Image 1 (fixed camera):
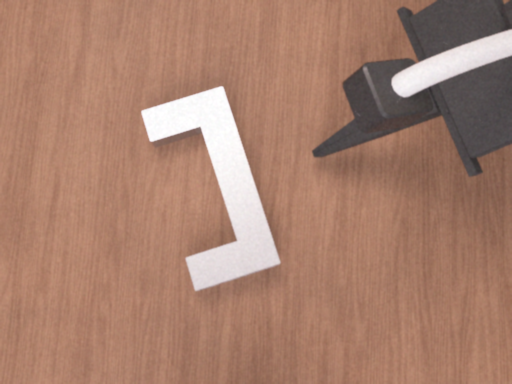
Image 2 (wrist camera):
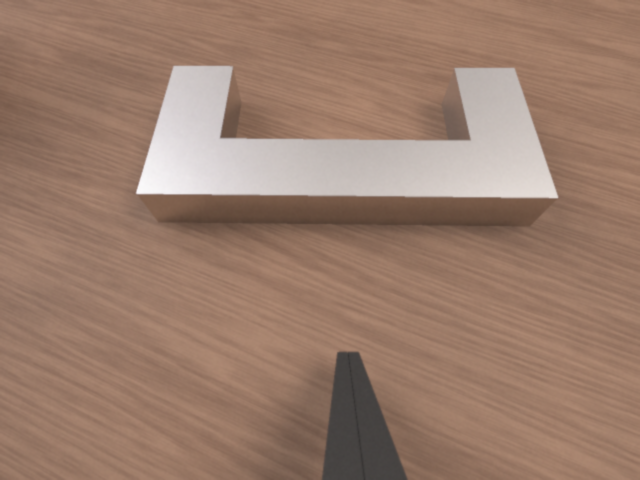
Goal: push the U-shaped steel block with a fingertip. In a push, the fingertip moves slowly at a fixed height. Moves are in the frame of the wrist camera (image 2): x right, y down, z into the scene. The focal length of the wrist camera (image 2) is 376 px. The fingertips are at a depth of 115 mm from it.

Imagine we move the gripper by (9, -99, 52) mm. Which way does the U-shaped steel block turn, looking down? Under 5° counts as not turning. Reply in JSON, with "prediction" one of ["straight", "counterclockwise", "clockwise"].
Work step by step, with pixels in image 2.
The push goes from (347, 362) to (357, 102).
In image 2, it goes mostly up.
The center of mass is at (343, 158).
The push's line passes right of the center of mass.
Pushing up, right of the center of mass, turns it counterclockwise.
Answer: {"prediction": "counterclockwise"}

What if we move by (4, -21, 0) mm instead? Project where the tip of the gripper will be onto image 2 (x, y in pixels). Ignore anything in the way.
(359, 294)
